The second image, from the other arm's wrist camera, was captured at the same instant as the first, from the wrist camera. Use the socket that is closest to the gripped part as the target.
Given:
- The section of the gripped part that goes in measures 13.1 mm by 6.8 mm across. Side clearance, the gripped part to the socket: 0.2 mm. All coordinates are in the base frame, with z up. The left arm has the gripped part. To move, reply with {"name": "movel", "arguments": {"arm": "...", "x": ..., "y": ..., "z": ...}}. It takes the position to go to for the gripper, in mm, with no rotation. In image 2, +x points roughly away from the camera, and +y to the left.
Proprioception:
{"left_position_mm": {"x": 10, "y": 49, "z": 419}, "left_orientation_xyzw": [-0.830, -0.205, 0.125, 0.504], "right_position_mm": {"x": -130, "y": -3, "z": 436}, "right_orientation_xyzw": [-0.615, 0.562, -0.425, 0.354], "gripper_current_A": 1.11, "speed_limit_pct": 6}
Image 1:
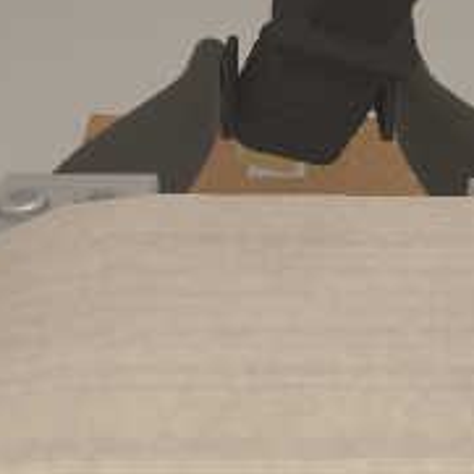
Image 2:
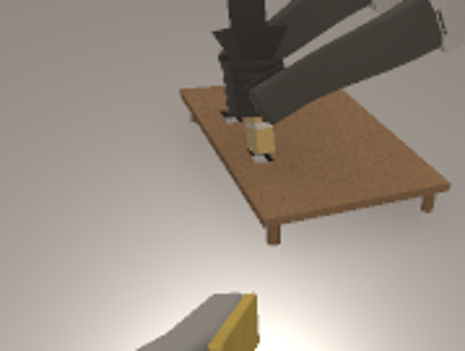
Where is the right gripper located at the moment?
{"x": -130, "y": -3, "z": 436}

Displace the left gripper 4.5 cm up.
{"name": "movel", "arguments": {"arm": "left", "x": 10, "y": 49, "z": 464}}
